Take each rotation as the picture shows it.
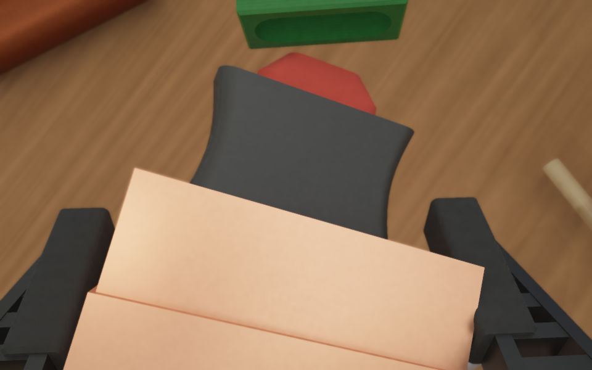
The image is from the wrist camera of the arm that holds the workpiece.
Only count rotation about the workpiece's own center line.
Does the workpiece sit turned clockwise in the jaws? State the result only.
yes
